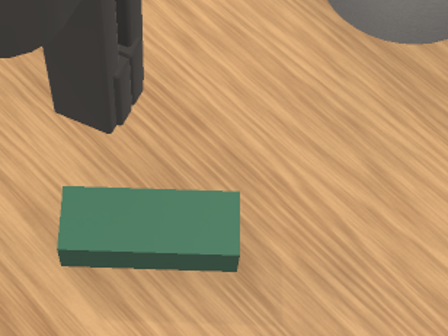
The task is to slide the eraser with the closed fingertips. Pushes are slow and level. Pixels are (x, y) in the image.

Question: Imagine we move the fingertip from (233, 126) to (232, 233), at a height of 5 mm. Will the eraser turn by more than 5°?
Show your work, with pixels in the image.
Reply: In the image, it goes mostly down.
The center of mass is at (150, 229).
The push's line passes right of the center of mass.
Pushing down, right of the center of mass, turns it clockwise.
Answer: Yes.
